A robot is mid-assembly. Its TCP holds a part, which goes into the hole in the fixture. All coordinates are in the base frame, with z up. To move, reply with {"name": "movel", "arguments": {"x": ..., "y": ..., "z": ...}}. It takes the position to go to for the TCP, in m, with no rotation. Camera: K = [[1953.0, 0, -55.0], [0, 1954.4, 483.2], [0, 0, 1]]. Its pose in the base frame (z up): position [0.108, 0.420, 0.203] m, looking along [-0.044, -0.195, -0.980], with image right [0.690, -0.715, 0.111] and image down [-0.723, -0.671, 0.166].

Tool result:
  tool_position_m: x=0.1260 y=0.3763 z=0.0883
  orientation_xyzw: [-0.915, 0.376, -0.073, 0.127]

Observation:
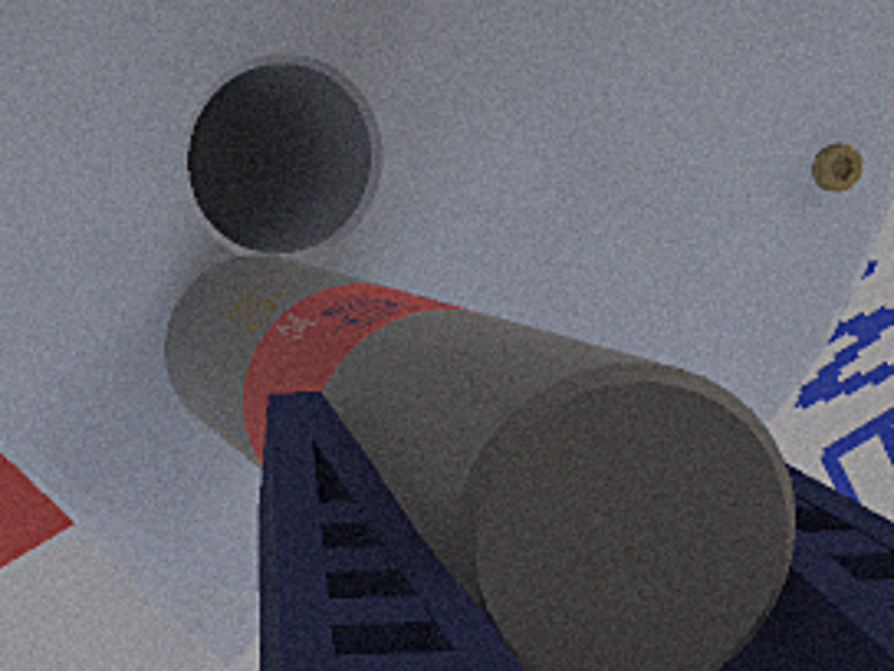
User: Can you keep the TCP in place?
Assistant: {"name": "movel", "arguments": {"x": 0.1260, "y": 0.3763, "z": 0.0883}}

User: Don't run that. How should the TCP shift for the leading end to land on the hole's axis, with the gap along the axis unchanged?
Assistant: {"name": "movel", "arguments": {"x": 0.1399, "y": 0.3860, "z": 0.0883}}
